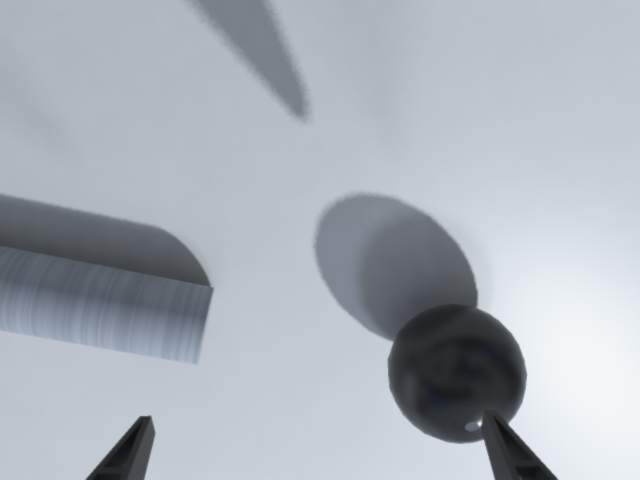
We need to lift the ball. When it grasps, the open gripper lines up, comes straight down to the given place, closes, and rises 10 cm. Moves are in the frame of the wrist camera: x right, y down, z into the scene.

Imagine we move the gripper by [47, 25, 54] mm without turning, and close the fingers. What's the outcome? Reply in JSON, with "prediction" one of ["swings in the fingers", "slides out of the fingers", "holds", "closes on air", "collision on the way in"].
{"prediction": "closes on air"}

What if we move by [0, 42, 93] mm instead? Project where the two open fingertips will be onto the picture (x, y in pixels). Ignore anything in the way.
[218, 449] and [418, 445]

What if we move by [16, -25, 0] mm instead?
[214, 329] and [543, 324]

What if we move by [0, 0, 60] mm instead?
[202, 369] and [434, 366]

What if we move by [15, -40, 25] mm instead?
[226, 268] and [506, 264]

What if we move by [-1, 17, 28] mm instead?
[177, 449] and [453, 444]

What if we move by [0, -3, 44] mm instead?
[192, 372] and [444, 368]
